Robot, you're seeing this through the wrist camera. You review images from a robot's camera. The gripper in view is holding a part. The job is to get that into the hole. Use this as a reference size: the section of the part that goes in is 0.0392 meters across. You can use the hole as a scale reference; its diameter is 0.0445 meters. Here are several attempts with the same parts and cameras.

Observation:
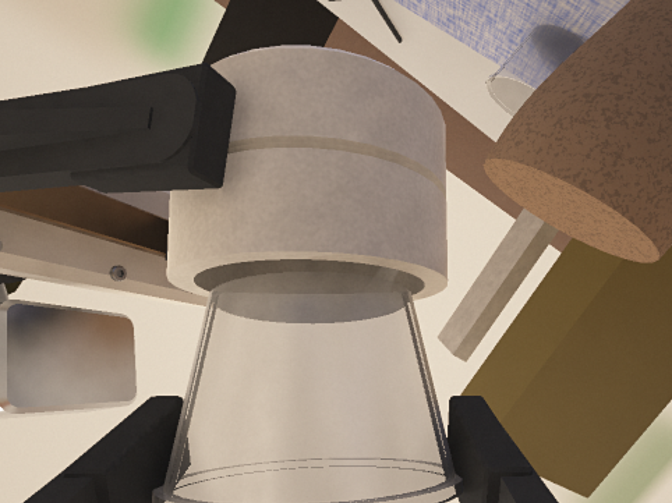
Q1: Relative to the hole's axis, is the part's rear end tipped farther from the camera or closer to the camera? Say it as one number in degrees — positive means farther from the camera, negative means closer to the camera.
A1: -4.1
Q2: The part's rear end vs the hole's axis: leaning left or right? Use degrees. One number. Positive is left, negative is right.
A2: -1.1
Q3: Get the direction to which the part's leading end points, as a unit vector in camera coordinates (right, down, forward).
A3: [-0.03, -0.99, 0.16]

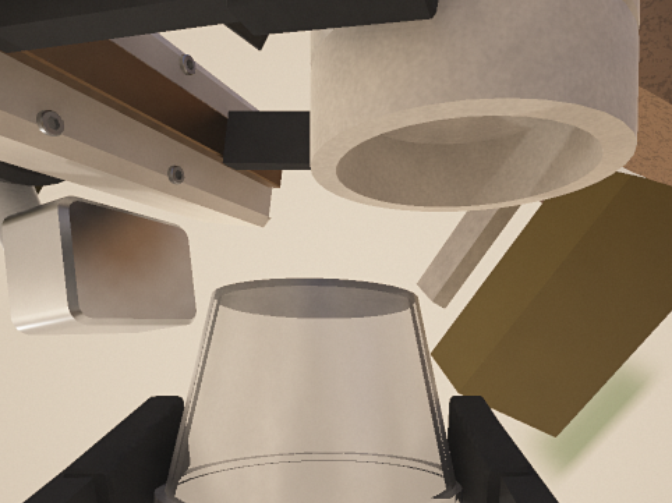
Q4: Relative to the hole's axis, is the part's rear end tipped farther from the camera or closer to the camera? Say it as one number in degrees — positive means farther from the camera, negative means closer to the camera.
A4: -7.3
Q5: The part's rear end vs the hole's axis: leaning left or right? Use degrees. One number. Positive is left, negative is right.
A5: -0.6
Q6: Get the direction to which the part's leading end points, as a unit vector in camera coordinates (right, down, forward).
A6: [0.00, -0.99, 0.10]

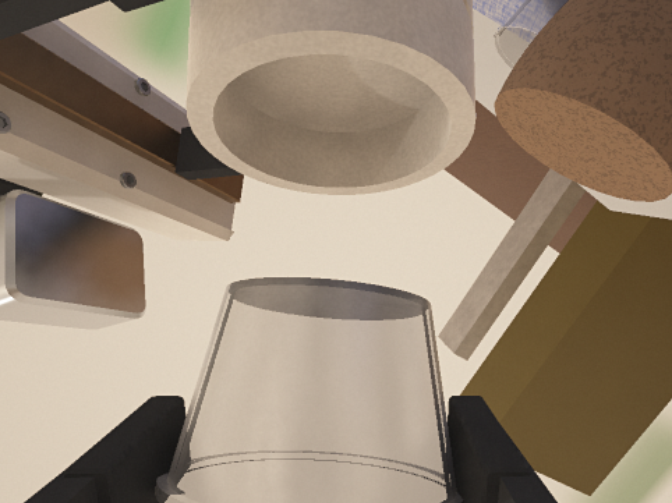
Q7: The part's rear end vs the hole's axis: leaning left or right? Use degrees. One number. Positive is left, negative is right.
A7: 3.9
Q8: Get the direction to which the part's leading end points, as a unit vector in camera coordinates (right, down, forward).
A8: [0.07, -0.99, 0.10]

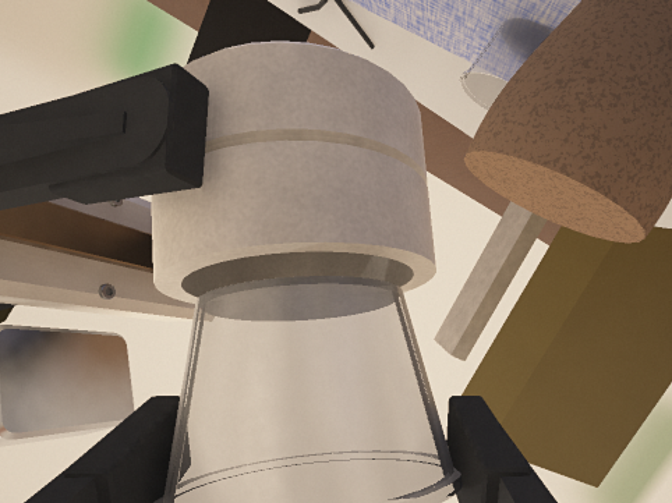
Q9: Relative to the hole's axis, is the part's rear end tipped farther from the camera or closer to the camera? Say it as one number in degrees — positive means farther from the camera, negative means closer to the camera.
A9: 0.0
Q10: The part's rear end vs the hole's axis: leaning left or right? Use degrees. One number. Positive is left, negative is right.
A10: 0.0
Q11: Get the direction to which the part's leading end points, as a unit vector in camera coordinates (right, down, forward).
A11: [-0.08, -0.99, 0.11]

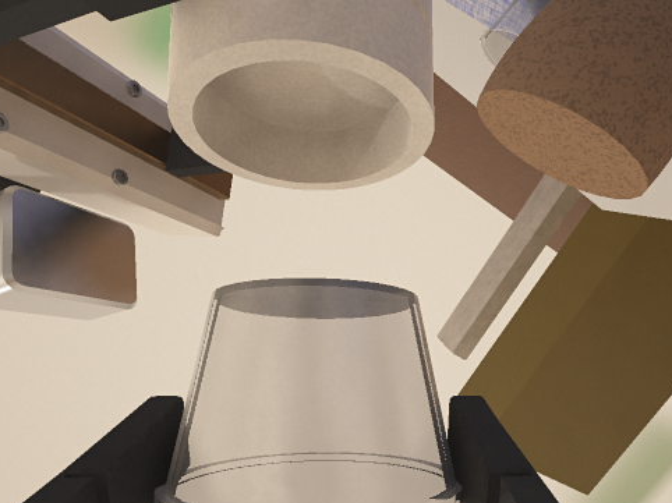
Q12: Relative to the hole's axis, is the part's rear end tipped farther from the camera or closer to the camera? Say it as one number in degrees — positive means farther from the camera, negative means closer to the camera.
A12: 0.0
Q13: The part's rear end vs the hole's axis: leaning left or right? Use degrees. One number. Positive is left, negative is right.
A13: 0.0
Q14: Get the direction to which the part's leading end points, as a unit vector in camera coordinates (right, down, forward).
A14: [0.00, -0.99, 0.10]
